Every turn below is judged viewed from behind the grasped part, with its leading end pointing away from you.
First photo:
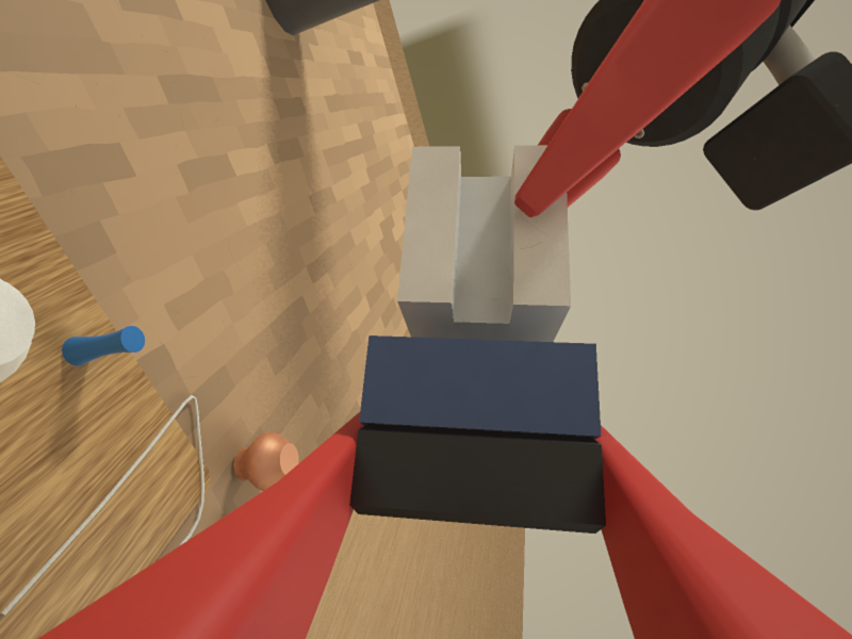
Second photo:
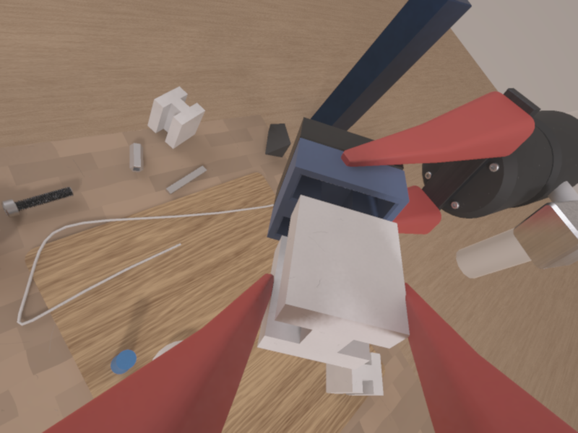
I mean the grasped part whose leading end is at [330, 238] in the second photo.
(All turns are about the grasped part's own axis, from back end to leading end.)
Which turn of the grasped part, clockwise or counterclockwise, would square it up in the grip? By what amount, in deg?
20.9 degrees counterclockwise
